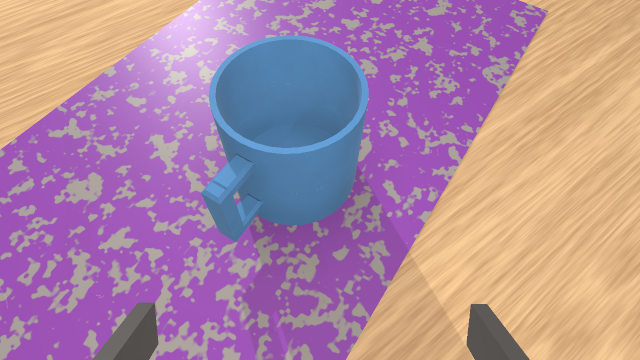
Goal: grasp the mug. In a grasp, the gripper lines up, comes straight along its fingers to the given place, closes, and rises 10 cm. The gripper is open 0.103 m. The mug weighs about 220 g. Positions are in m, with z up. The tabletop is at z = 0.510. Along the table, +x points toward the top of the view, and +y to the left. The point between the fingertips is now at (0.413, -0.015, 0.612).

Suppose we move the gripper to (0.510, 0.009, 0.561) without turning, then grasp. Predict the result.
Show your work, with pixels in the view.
Open fingertips: (179, 162) and (363, 164)
Their height above the table: 0.051 m
Way in: clear.
The fingers overlap it by 0.033 m from their tips.
Width at the pads: 0.044 m
Once gripped, the pads press on it head-on.
Weight: about 220 g
Center of mass: (287, 148)
The pads can hold that.
Answer: It's held firmly, and lifts cleanly.

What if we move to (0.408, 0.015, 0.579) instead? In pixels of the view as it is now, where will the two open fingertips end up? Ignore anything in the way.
(102, 355) and (365, 356)

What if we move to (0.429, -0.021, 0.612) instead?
(182, 276) and (475, 278)

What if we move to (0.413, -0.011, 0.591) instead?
(163, 335) and (438, 335)

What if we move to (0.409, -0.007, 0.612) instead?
(129, 336) and (446, 337)
